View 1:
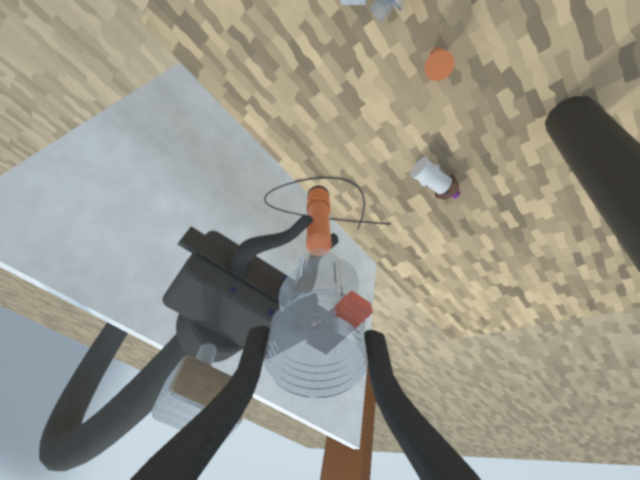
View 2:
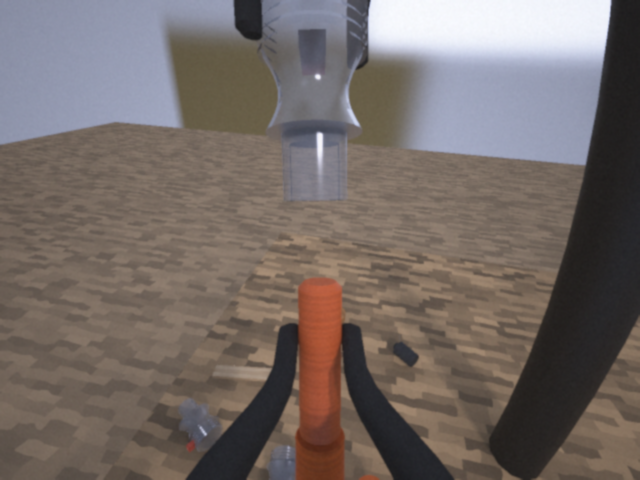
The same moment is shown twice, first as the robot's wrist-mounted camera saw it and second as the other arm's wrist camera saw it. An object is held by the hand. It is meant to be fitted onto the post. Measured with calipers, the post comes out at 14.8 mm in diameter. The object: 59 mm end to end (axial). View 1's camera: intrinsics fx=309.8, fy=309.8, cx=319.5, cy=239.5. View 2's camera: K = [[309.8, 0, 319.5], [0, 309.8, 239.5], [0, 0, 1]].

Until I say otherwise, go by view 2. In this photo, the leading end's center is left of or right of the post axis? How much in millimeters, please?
Left, 1 mm
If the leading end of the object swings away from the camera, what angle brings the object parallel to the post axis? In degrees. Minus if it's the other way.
-1
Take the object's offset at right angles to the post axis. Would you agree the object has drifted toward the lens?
No
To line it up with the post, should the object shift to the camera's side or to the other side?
the camera's side
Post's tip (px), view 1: [318, 246]
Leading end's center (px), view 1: [319, 267]
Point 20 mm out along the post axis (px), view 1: [318, 264]
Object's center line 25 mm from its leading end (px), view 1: [318, 299]
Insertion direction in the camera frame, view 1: [-0.01, -0.45, 0.89]
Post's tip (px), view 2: [320, 281]
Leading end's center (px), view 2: [315, 200]
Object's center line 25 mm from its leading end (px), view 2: [313, 122]
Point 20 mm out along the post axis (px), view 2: [320, 222]
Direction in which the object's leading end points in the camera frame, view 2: [0.02, 0.99, 0.15]
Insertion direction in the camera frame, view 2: [0.00, 0.99, 0.13]
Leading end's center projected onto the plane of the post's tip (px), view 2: [315, 279]
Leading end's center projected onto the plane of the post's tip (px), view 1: [319, 241]
